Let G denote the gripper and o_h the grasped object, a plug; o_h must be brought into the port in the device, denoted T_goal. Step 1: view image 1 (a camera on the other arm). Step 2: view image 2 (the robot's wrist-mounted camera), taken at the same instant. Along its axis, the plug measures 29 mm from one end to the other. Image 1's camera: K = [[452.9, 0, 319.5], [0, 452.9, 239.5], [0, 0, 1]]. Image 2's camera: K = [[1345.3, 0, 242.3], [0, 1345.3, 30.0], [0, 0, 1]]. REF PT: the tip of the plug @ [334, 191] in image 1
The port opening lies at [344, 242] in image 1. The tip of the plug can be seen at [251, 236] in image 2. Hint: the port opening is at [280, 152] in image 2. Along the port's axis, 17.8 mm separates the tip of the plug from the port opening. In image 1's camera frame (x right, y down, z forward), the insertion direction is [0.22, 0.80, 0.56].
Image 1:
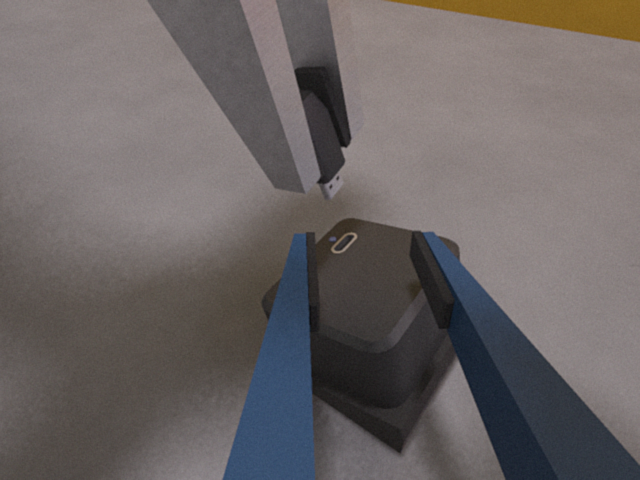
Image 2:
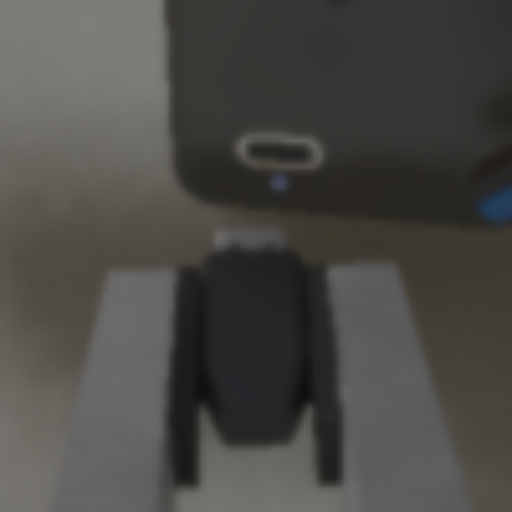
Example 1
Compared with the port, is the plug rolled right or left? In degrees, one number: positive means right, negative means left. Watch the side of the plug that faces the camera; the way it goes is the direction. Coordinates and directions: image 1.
1

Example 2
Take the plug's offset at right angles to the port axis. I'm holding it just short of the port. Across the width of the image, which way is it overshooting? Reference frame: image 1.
To the right.

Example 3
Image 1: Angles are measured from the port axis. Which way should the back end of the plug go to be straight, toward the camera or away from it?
Away from the camera, by 7°.

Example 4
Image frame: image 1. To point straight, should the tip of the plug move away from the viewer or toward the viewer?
toward

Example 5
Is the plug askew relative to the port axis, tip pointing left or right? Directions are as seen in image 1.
Right
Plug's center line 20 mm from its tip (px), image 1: [310, 130]
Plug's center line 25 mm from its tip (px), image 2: [255, 394]
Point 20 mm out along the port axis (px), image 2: [254, 250]
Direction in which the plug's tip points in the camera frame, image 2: [-0.01, -0.47, 0.88]
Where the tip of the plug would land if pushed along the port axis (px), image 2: [274, 150]
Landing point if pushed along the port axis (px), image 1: [346, 241]
